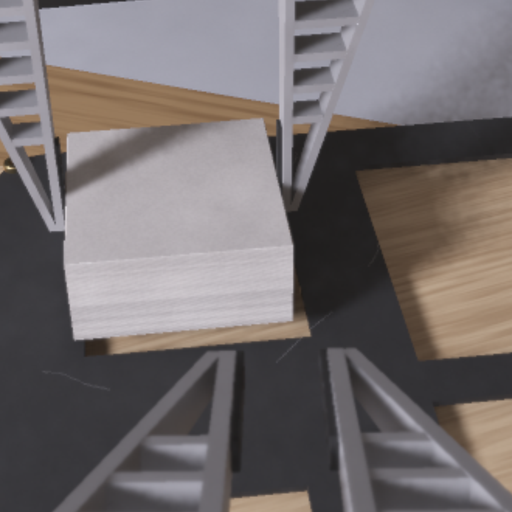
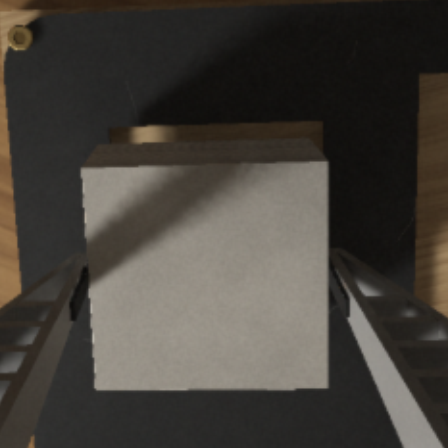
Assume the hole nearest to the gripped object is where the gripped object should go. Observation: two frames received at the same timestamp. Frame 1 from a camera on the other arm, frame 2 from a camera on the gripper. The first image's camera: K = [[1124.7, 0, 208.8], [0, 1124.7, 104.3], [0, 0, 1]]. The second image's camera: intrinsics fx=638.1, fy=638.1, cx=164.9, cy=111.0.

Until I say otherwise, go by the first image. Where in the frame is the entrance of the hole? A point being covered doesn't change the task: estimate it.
(190, 269)
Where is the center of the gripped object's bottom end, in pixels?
(176, 258)
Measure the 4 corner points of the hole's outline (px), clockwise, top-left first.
(84, 212), (279, 195), (312, 336), (84, 356)
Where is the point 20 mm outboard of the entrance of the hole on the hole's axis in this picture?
(187, 210)
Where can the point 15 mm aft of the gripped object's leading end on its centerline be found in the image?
(173, 213)
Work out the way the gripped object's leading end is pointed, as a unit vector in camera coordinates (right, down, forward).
[0.03, 0.83, 0.55]
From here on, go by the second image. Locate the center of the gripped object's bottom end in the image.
(205, 240)
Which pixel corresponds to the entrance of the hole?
(218, 227)
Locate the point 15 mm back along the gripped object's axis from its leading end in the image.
(206, 264)
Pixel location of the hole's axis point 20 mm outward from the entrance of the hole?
(221, 256)
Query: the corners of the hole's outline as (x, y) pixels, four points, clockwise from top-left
(108, 127), (324, 120), (324, 323), (119, 326)
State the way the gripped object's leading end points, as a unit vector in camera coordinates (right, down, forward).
[0.05, -0.16, 0.99]
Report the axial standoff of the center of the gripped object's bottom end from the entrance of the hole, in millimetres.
6
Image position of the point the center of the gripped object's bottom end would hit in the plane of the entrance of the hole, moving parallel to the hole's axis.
(205, 233)
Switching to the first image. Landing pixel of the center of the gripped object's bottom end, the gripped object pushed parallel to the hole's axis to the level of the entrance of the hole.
(177, 274)
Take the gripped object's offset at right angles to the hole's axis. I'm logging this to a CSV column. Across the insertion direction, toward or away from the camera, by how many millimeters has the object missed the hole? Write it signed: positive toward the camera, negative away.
2
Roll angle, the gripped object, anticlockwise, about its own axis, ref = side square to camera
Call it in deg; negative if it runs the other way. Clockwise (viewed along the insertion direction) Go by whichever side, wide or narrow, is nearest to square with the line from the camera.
2
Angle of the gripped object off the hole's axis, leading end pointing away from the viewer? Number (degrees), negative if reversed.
0
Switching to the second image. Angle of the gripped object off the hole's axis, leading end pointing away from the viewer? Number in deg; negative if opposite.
0
